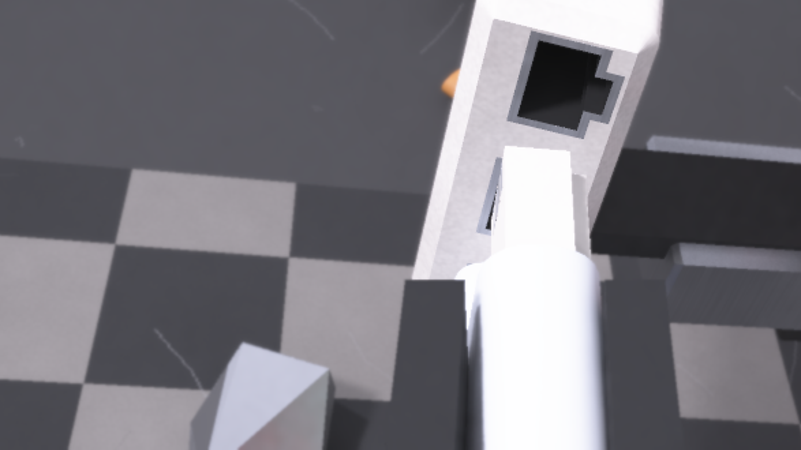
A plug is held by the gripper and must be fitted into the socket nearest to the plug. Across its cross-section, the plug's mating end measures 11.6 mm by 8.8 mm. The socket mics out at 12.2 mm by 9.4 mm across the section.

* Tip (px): (529, 185)
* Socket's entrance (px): (558, 86)
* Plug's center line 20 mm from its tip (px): (533, 344)
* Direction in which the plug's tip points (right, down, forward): [-0.02, -0.69, 0.73]
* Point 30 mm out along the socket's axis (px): (523, 292)
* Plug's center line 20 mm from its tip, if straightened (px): (501, 340)
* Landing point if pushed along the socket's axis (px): (548, 79)
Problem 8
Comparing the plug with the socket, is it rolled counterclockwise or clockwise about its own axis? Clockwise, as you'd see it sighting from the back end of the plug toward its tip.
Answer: Counterclockwise
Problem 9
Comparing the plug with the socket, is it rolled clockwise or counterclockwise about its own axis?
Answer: Counterclockwise
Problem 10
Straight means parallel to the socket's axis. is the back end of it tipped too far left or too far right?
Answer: right
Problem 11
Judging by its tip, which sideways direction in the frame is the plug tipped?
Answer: Left
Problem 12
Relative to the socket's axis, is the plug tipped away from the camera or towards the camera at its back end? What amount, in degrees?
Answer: 0°
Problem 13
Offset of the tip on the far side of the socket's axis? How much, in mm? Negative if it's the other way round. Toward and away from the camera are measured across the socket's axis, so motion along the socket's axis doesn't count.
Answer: -1
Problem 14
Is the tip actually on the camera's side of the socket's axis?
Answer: Yes
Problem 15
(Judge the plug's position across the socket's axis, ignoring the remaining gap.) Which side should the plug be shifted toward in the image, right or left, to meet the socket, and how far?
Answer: Right, 1 mm
